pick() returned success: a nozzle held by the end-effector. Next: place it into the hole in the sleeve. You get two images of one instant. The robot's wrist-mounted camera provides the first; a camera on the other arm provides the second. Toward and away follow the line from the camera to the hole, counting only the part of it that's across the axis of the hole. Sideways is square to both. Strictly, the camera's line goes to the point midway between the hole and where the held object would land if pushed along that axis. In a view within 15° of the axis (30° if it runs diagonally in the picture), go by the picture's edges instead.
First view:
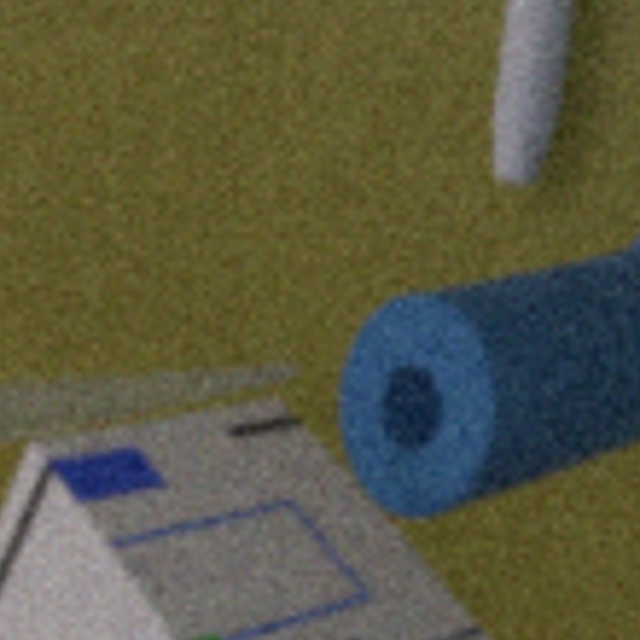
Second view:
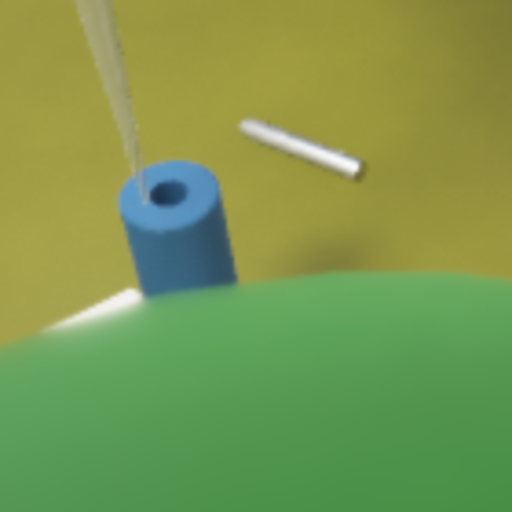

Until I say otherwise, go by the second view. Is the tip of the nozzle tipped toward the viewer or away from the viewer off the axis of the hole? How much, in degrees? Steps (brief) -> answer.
If it were straight, the nozzle would be seen about 48° from end-on
It's seen about 46° from end-on
Its rear end leans 48 - 46 = 2° toward the viewer, so its tip points away from the viewer
Final answer: 2° away
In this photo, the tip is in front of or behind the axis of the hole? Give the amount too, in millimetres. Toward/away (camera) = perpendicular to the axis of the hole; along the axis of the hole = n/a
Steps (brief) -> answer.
The second view: tip at (146, 201), hole at (168, 193)
The first view: tip at (293, 369), hole at (410, 408)
Let g be the gap along the axis, d the offset away from the second view's camera, and s the offset to the right in the second view
s ≈ -3.5 mm
In the second view it looks -0.5 mm out along the axis: 0.74 g + 0.67 d + 0.01 s = -0.5
In the first view it looks 8.6 mm out along the axis: 0.64 g - 0.76 d + 0.13 s = 8.6
Solving: g = 5.8 mm, d = -7.1 mm
Final answer: 7.1 mm in front
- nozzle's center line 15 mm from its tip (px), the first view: (142, 393)
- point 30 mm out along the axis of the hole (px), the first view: (107, 474)
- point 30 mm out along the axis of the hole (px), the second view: (133, 38)
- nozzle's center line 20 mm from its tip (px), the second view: (120, 101)
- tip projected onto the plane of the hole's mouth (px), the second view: (153, 229)
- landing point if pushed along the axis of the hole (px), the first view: (343, 360)
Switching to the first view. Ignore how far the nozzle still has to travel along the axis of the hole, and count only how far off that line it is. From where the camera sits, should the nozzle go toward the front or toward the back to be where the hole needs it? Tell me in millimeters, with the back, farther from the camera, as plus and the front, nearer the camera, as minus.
-6.5 mm
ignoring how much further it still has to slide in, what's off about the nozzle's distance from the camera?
it's too far
